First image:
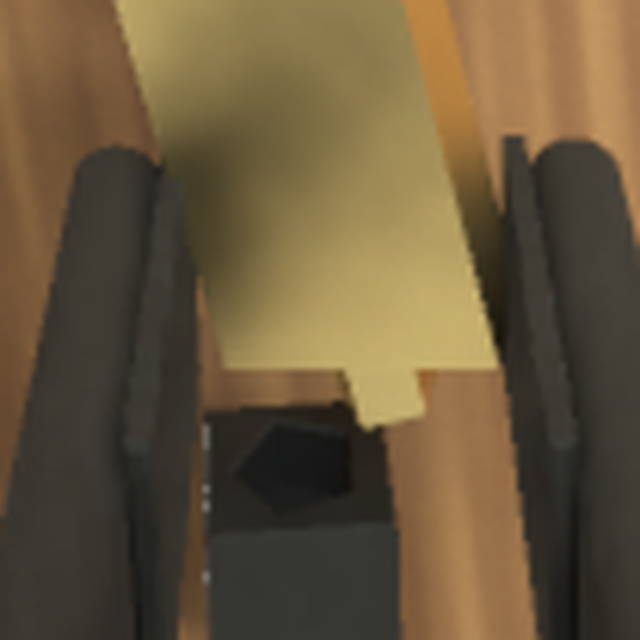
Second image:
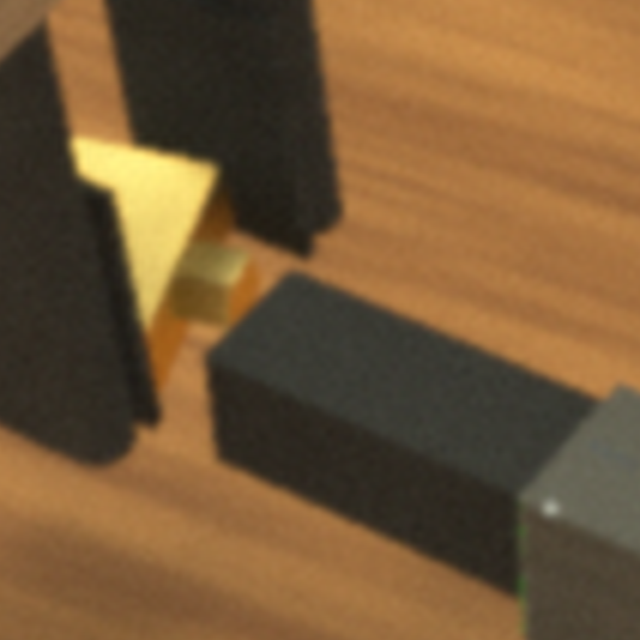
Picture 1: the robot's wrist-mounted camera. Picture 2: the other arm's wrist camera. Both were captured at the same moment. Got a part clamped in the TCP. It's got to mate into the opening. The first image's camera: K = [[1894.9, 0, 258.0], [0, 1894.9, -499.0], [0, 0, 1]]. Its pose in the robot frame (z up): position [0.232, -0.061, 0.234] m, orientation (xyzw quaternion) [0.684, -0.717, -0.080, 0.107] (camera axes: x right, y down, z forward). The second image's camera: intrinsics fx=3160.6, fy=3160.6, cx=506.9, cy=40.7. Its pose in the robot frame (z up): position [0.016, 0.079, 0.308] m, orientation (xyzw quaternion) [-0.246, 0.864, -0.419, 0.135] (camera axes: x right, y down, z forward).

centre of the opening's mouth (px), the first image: [297, 463]
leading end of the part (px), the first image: [390, 391]
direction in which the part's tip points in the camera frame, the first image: [0.25, 0.94, 0.24]
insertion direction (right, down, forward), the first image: [0.04, 0.96, 0.26]
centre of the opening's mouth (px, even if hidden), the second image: [250, 362]
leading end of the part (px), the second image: [244, 294]
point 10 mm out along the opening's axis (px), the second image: [152, 318]
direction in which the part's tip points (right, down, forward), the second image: [0.93, 0.18, -0.31]
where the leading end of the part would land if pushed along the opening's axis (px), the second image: [295, 315]
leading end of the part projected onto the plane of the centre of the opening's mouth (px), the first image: [392, 457]

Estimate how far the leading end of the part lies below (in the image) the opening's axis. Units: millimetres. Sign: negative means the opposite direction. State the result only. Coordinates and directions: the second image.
-4.9

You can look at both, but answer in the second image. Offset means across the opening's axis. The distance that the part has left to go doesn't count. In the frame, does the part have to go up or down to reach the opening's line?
It has to go down in the frame.

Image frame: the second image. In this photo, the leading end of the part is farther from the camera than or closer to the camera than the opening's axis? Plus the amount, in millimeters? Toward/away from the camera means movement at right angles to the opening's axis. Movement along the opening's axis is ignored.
4.0 mm farther

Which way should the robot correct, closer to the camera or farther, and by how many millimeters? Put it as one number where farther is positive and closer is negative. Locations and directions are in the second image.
-4.0 mm

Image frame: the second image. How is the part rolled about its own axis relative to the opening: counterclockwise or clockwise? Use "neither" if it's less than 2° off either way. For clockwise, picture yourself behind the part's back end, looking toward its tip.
clockwise

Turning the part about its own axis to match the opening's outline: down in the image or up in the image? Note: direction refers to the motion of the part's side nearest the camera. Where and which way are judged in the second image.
up

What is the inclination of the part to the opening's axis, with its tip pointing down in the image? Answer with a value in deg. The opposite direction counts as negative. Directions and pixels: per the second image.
-10

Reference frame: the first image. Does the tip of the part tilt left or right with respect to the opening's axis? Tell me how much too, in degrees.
12° right
